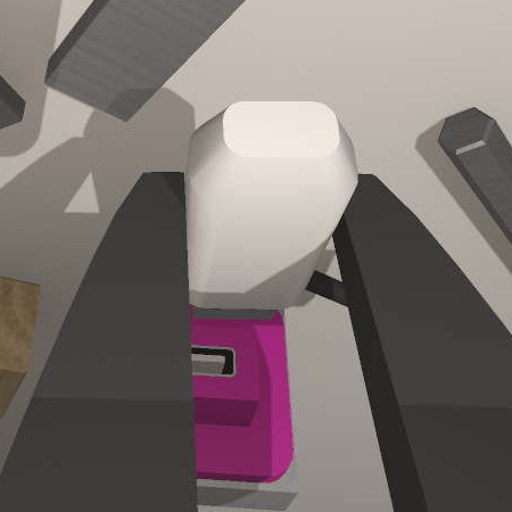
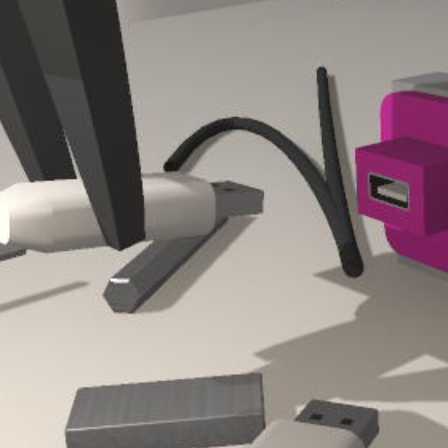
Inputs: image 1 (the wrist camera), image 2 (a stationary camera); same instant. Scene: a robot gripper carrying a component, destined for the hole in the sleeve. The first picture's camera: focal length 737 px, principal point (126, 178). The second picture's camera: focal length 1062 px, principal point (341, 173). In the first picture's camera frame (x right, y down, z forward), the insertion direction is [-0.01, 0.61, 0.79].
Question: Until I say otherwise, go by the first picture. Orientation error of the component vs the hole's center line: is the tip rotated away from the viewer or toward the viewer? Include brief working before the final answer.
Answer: If it were straight, the component would be seen about 29° from end-on
It's seen about 21° from end-on
Its back end leans 29 - 21 = 8° toward the viewer, so its tip points away from the viewer
Final answer: away
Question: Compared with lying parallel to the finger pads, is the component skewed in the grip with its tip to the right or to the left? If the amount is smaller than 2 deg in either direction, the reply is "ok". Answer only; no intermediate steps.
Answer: ok
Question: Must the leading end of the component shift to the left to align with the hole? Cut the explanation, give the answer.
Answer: yes
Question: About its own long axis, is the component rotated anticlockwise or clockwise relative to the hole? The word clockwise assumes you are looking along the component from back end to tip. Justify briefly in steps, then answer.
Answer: Across its tip, its midline runs from (192, 304) to (270, 306)
Matched to the hole, that would run from (192, 303) to (271, 307)
So it's rolled about 2° anticlockwise
Final answer: anticlockwise
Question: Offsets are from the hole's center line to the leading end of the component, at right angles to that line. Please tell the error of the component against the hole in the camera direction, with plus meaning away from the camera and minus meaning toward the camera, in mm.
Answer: -5.4 mm
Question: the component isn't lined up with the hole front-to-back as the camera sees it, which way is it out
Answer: forward, toward the camera
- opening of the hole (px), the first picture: (200, 360)
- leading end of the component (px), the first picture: (231, 305)
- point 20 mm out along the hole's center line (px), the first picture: (211, 312)
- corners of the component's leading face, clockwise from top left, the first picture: (192, 291), (269, 292), (272, 320), (193, 318)
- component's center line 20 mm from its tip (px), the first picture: (246, 252)
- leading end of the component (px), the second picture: (246, 196)
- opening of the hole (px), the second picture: (388, 191)
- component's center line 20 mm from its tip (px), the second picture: (154, 205)
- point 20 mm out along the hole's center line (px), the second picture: (312, 211)
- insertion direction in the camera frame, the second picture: [0.80, -0.20, 0.57]
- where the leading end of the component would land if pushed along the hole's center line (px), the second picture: (382, 162)
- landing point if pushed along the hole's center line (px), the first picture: (209, 389)
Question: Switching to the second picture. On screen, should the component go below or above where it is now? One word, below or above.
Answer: below
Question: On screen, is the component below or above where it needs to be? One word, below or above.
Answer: above
